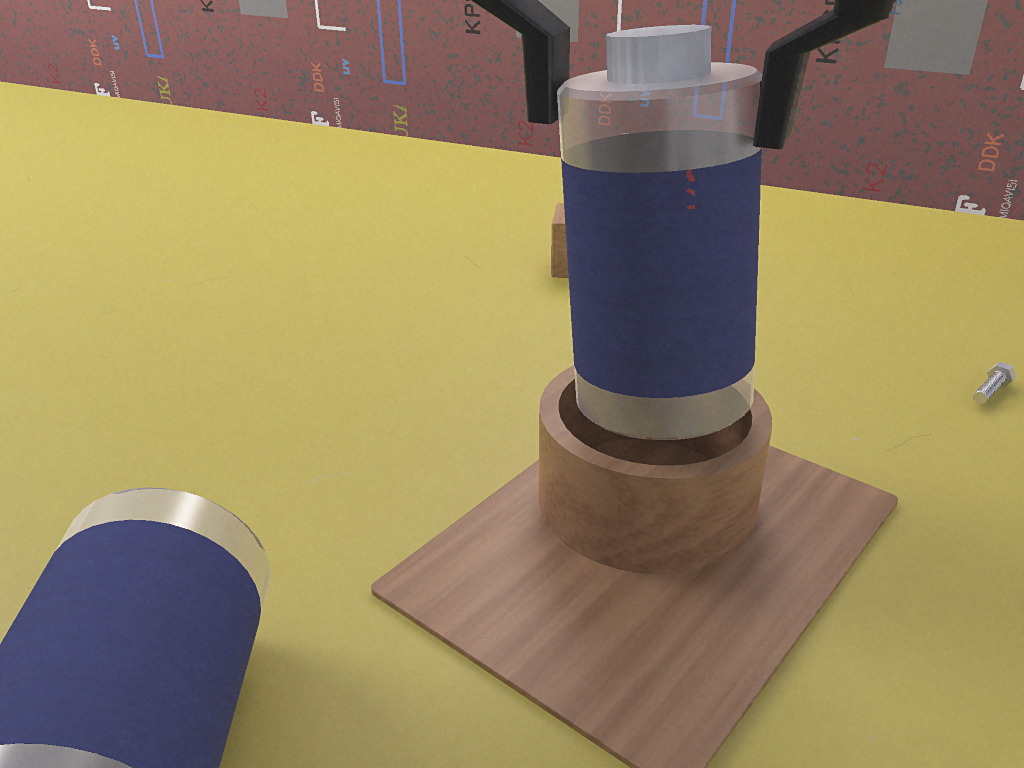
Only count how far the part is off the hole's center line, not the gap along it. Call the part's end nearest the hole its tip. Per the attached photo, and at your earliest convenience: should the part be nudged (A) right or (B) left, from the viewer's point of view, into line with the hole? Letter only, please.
B
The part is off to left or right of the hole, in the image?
Right
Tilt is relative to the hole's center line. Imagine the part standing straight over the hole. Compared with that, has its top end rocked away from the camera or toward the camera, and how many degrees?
Away from the camera, 5 degrees.
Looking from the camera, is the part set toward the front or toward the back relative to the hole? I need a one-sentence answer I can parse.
It is set toward the front.
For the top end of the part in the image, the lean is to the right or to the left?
left
